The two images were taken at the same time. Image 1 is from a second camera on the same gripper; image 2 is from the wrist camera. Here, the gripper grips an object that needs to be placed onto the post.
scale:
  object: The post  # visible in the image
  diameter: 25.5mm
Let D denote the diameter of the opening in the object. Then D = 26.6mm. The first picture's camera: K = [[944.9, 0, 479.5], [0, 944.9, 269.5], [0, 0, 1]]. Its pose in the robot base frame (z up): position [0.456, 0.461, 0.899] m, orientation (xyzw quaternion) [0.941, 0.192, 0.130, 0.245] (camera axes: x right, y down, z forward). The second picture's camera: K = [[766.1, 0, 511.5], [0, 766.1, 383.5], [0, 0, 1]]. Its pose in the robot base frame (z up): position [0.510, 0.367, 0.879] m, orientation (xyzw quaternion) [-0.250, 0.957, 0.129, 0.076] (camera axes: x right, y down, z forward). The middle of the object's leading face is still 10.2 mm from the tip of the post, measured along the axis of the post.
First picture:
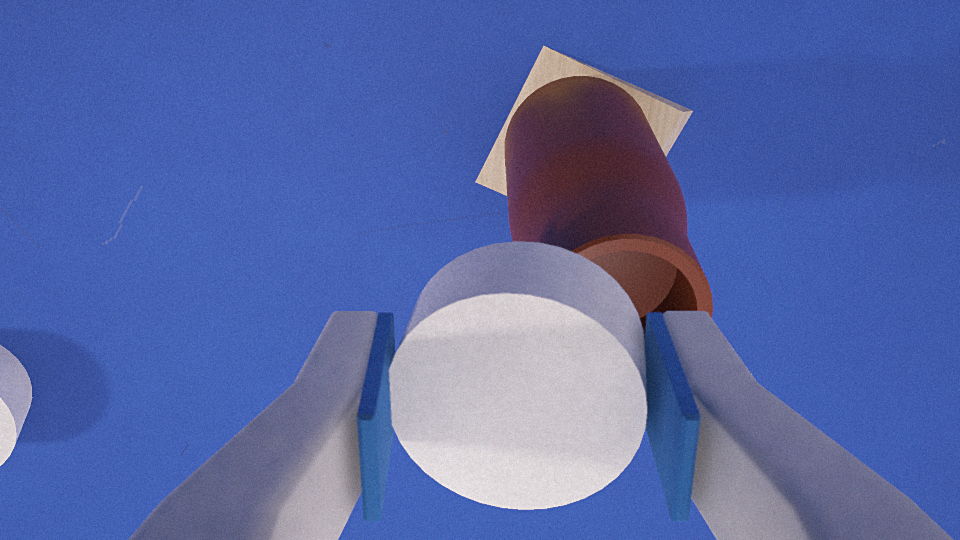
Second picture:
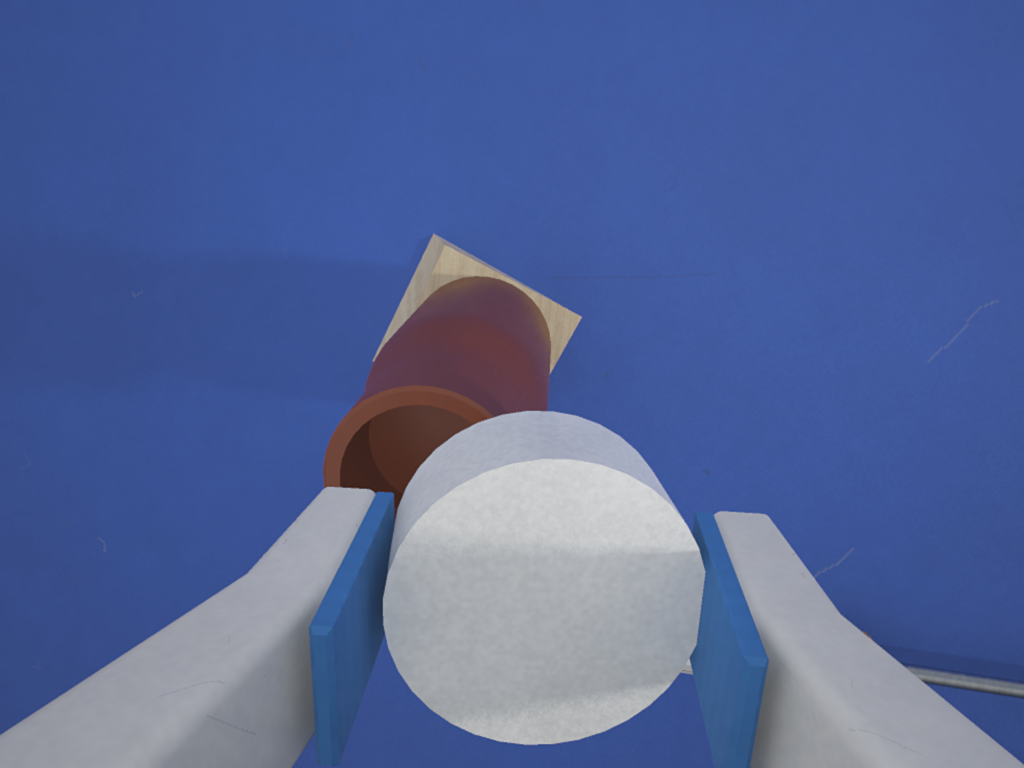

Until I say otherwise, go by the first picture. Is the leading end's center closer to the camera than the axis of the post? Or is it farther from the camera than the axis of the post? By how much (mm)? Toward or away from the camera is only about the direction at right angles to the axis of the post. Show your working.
The first picture: leading end at (525, 346), post at (623, 317)
The second picture: leading end at (532, 540), post at (422, 484)
Let g be the gap along the axis, d the offset away from the first picture's camera, and s the offset to the right in the first picture
s ≈ -13.8 mm
In the first picture it looks 0.5 mm out along the axis: 0.52 g + 0.85 d + 0.08 s = 0.5
In the second picture it looks 1.2 mm out along the axis: 0.44 g - 0.76 d + 0.47 s = 1.2
Solving: g = 10.1 mm, d = -4.3 mm
So: 4.3 mm closer
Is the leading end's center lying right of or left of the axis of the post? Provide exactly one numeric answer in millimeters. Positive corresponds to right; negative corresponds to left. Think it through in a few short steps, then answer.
Leading end at (525, 346), post at (623, 317)
Gap along the axis ≈ 10.2 mm
Pushed straight on, it lands at (522, 308)
Its miss has a component of 97.9 px left
Scale that way ≈ 7.11 px/mm
Offset = 97.9 / 7.11 = 13.8 mm
So: -13.8
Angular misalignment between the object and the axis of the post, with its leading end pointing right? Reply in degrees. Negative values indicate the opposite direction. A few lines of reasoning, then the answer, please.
Leading end at (525, 346)
10 mm back along its center line: (517, 390)
If it were straight, that would be at (528, 390)
The difference has a component of 11.2 px left
At about 8.19 px/mm, that's 11.2 / 8.19 = 1.4 mm
Its back end leans asin(1.4 / 10) = 8° that way, so its leading end points right
So: 8
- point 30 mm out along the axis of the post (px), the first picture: (659, 449)
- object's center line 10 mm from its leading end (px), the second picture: (542, 589)
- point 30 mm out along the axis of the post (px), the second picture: (362, 625)
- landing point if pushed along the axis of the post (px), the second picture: (535, 501)
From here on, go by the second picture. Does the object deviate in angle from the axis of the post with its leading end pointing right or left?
left
